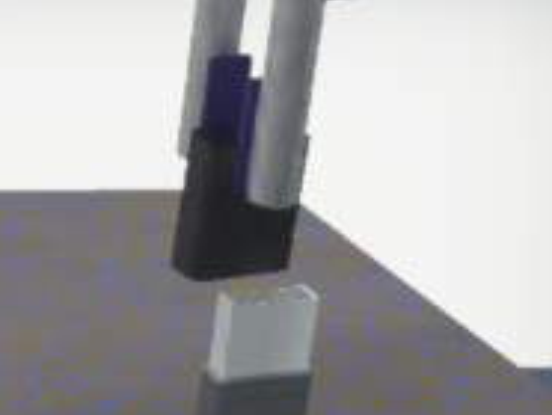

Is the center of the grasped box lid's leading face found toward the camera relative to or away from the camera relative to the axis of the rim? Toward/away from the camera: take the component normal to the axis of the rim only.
away

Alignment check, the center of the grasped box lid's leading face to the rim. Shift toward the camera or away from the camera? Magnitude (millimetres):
toward, 10 mm

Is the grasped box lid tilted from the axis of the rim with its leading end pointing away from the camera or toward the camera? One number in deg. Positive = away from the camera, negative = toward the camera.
0

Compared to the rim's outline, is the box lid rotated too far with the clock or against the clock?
against

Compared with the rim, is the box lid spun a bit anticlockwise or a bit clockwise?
anticlockwise
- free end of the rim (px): (269, 295)
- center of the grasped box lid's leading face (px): (229, 266)
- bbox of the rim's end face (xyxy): [217, 285, 320, 306]
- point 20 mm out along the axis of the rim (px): (282, 205)
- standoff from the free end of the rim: 1 mm
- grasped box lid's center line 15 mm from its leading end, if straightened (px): (239, 199)
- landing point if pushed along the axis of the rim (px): (228, 272)
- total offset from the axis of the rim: 13 mm
